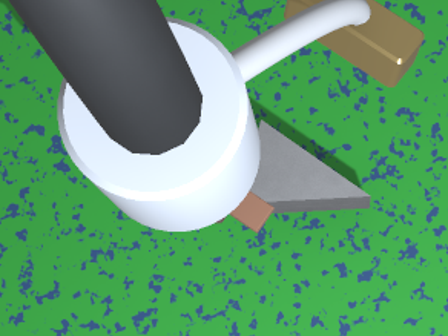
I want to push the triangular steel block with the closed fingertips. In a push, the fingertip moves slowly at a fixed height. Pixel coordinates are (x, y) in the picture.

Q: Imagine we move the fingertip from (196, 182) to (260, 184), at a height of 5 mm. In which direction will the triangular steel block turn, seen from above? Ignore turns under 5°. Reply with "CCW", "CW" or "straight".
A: straight
